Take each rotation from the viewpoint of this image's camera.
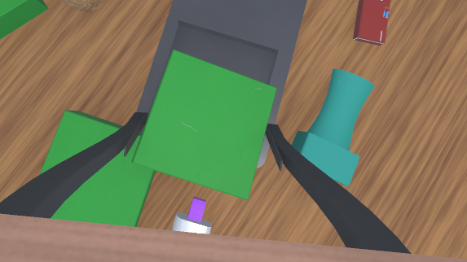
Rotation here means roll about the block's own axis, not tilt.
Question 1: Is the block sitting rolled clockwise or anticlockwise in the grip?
Clockwise
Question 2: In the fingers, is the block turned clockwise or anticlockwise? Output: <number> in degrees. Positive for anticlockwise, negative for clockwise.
-13
